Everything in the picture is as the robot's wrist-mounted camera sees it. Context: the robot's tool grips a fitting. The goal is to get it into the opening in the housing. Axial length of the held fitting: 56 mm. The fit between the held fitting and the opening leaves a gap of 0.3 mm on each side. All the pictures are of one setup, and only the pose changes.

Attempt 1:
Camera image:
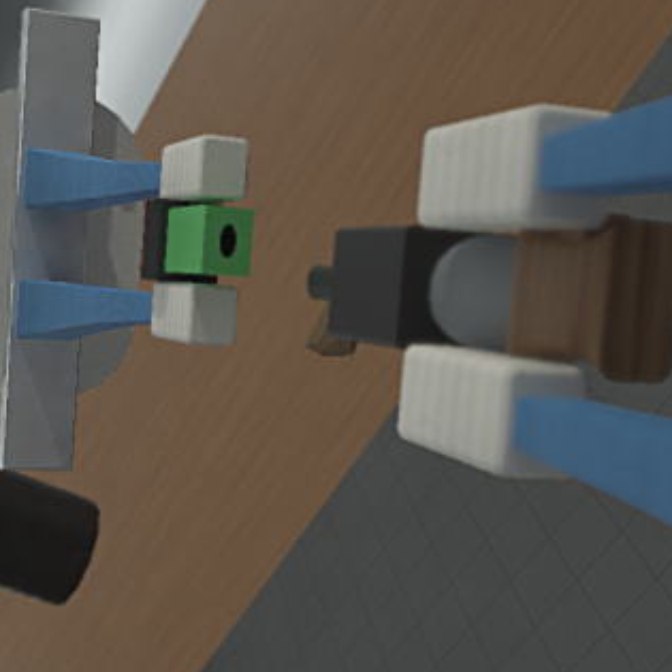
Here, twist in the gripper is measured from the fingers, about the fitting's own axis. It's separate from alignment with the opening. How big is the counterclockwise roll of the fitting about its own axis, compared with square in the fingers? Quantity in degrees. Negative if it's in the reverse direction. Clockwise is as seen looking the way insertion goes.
0
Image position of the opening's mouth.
(228, 241)
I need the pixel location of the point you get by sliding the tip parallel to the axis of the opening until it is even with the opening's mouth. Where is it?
(253, 278)
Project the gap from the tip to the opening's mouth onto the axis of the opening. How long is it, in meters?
0.019 m

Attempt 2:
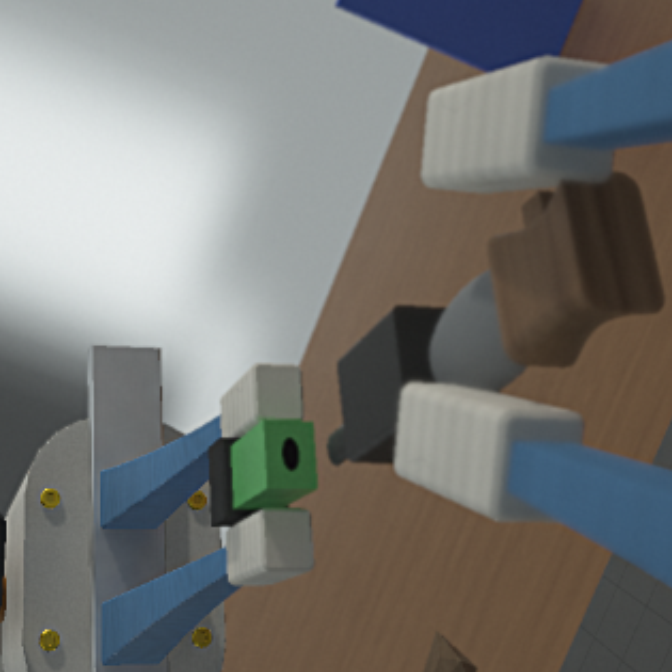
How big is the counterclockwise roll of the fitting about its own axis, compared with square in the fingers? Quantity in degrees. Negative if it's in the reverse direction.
0
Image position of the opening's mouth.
(290, 454)
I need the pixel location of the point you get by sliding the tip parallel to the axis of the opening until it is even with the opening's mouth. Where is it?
(295, 474)
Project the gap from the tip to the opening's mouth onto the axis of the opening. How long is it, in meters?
0.015 m

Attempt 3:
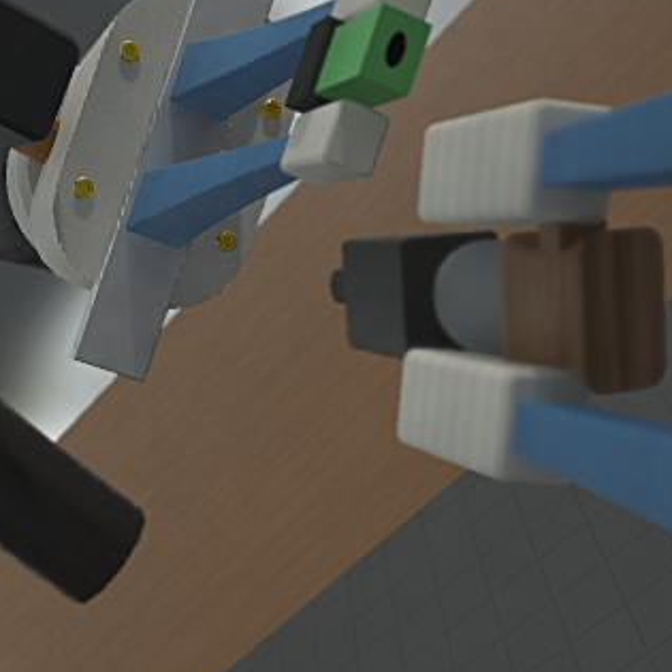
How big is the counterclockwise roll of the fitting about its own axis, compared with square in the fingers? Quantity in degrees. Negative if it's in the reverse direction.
9
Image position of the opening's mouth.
(395, 49)
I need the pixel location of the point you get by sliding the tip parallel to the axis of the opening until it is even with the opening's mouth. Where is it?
(329, 285)
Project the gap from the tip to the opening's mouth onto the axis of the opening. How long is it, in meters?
0.003 m

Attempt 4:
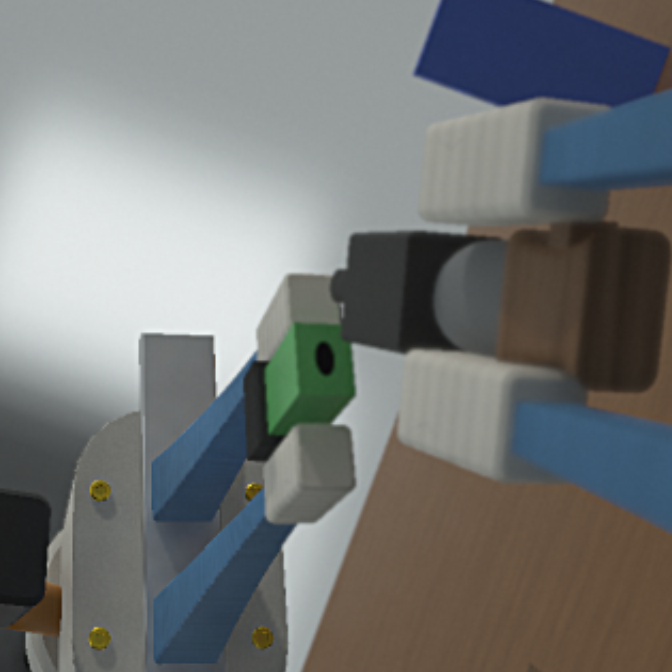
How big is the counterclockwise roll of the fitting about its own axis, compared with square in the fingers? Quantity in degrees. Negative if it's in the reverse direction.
0
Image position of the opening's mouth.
(324, 358)
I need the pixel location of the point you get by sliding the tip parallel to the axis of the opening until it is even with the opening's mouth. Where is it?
(331, 294)
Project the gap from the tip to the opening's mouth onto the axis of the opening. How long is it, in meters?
0.003 m

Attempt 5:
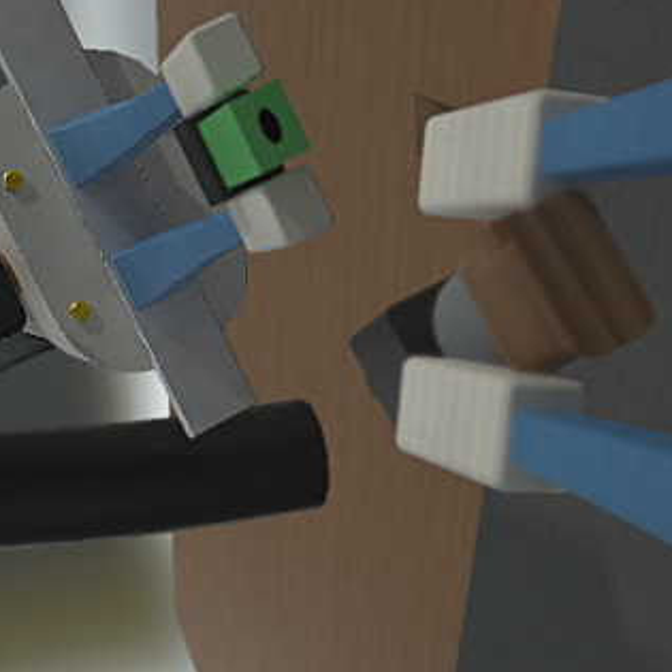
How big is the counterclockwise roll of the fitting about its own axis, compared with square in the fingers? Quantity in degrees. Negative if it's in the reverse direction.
30
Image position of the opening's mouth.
(270, 125)
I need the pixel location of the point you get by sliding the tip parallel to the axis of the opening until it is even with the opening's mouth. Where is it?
(368, 385)
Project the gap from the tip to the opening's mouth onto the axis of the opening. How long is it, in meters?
0.003 m

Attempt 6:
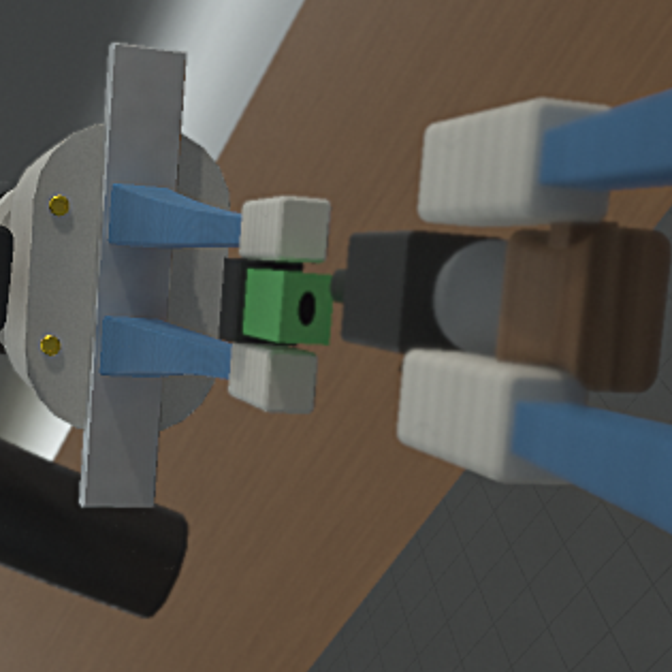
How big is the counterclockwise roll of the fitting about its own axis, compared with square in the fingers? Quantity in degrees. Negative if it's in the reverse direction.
0
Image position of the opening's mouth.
(307, 308)
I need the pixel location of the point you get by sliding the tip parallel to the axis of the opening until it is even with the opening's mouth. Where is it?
(309, 283)
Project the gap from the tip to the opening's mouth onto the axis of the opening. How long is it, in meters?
0.010 m
